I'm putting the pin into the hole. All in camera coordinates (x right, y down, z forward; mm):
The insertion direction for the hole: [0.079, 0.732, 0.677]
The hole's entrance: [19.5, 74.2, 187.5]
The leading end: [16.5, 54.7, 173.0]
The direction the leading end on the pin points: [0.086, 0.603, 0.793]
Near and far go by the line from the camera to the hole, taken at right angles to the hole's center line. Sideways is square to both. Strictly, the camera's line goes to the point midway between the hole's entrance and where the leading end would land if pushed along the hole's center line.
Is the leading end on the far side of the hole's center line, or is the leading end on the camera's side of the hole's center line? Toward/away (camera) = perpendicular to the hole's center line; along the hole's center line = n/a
Far side
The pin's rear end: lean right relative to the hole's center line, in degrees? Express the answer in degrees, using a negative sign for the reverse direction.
0.0
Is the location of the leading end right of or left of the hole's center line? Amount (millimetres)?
Left, 1 mm
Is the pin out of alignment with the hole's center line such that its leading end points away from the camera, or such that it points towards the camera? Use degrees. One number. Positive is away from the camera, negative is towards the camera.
+10.0
